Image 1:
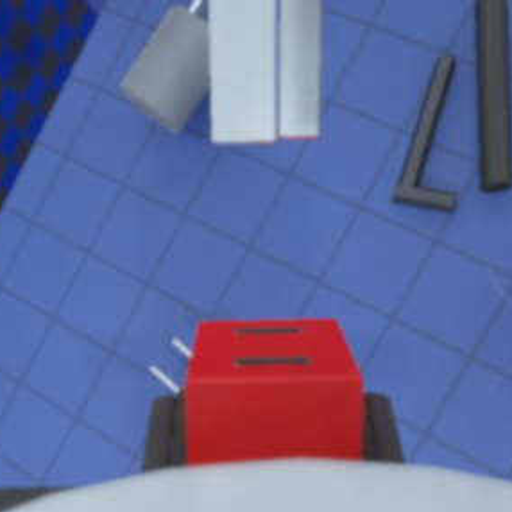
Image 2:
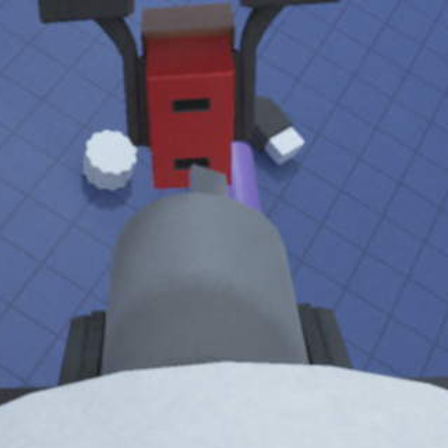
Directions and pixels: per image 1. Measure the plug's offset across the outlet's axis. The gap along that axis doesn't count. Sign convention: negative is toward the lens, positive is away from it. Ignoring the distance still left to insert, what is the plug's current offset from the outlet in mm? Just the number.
2.3
